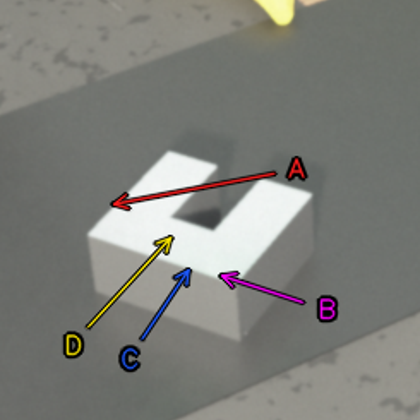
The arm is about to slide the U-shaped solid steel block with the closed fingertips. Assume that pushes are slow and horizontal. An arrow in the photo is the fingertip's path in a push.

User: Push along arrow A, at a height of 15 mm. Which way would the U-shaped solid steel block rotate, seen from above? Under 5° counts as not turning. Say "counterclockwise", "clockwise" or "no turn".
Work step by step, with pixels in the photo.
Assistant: The push goes from [274, 173] to [113, 204].
In the photo, it goes mostly left.
The center of mass is at [199, 247].
The push's line passes above the center of mass.
Pushing left, above the center of mass, turns it counterclockwise.
Answer: counterclockwise
